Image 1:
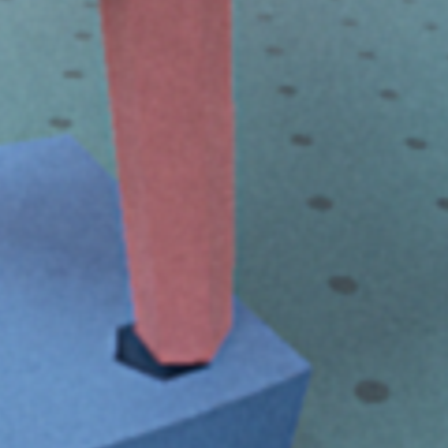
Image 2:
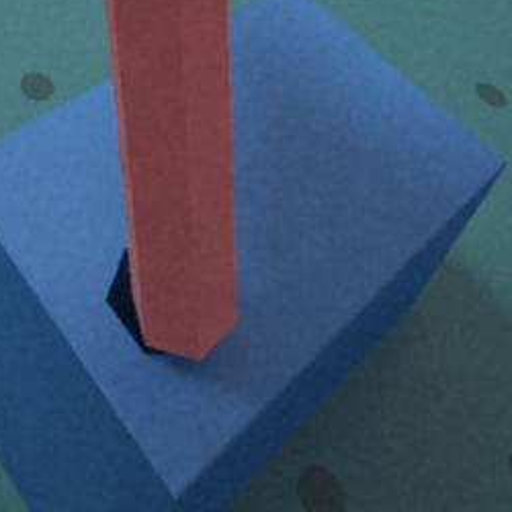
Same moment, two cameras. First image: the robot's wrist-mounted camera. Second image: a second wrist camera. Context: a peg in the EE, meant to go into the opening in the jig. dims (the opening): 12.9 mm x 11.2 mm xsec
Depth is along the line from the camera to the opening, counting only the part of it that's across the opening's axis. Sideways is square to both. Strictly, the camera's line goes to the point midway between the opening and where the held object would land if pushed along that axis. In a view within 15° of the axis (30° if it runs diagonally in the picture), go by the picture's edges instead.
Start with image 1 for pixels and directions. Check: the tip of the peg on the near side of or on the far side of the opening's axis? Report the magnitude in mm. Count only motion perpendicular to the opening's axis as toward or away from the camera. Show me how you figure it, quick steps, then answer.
Image 1: tip at (184, 331), opening at (162, 346)
Image 2: tip at (183, 311), opening at (163, 297)
Let g be the gap along the axis, d the offset away from image 1's camera, and s the offset to the right in image 1
s ≈ 2.2 mm
In image 1 it looks 2.2 mm out along the axis: 0.75 g + 0.66 d - 0.01 s = 2.2
In image 2 it looks 2.5 mm across the axis (right is positive): 0.87 d + 0.48 s = 2.5
Solving: g = 1.5 mm, d = 1.7 mm
Answer: far side, 1.7 mm
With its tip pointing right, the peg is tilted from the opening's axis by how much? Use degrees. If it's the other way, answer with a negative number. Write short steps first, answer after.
Tip at (184, 331)
30 mm back along its center line: (174, 155)
If it were straight, that would be at (214, 111)
The difference has a component of 33.8 px left
At about 10.07 px/mm, that's 33.8 / 10.07 = 3.4 mm
Its rear end leans asin(3.4 / 30) = 7° that way, so its tip points right
Answer: 7
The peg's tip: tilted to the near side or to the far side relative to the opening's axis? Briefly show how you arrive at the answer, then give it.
If it were straight, the peg would be seen about 50° from end-on
It's seen about 34° from end-on
Its rear end leans 50 - 34 = 16° to the near side, so its tip points to the far side
Answer: far side
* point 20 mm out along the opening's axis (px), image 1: (180, 210)
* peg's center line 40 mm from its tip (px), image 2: (164, 6)
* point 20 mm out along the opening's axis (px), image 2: (211, 181)
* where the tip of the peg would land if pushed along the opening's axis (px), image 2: (180, 319)
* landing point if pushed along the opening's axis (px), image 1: (183, 340)
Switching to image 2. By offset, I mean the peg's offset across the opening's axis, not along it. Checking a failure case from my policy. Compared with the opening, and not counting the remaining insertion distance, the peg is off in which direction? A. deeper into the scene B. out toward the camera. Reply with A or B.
B
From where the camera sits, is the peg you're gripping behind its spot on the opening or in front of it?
In front
